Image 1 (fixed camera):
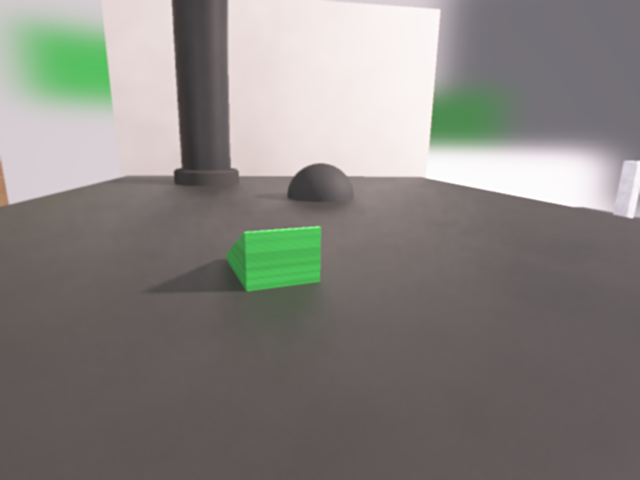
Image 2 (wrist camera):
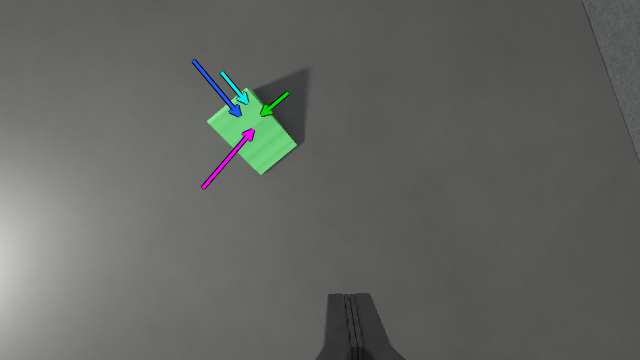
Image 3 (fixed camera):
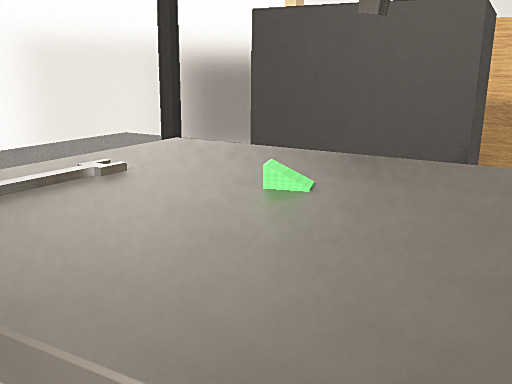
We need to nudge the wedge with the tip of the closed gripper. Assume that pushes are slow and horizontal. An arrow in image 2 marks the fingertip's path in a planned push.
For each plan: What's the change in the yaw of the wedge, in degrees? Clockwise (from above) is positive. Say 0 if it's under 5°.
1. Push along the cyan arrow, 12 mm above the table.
23
